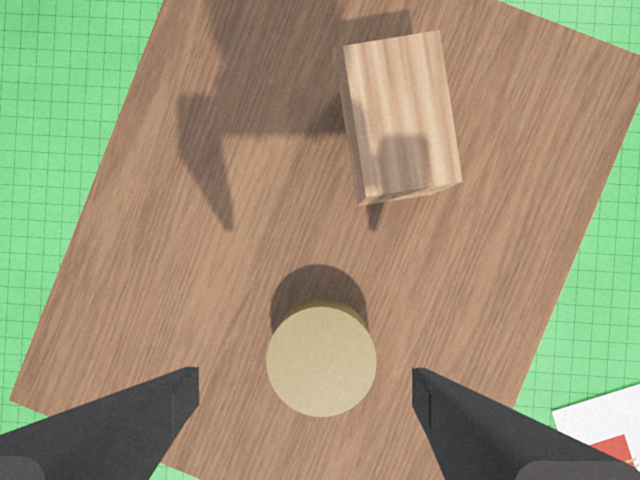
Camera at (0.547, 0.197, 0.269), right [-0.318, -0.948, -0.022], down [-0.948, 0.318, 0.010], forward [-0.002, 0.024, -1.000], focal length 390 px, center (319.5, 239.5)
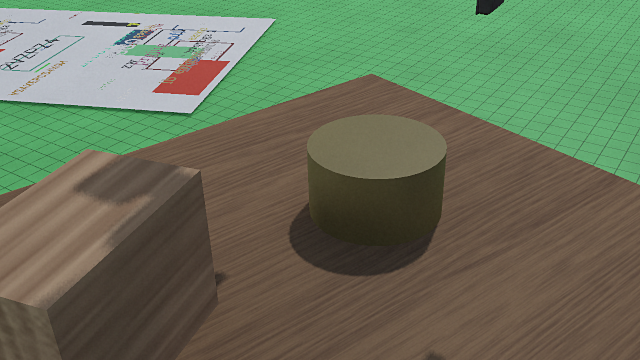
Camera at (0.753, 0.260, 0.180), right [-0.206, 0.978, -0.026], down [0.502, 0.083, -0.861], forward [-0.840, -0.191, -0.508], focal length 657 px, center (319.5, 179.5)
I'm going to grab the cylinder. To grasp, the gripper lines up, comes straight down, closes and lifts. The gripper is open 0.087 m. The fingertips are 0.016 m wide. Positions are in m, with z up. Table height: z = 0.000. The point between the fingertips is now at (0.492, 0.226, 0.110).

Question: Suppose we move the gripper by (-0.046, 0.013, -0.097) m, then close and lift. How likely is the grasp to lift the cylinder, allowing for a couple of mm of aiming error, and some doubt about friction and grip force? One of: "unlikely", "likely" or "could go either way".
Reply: unlikely
